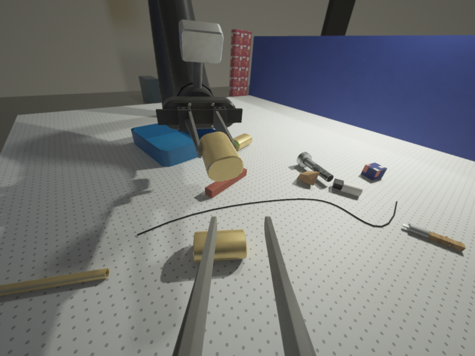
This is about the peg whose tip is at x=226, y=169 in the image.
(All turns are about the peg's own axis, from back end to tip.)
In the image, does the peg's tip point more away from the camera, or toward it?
toward
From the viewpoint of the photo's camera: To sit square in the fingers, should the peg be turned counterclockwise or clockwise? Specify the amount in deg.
clockwise, 10.4 degrees
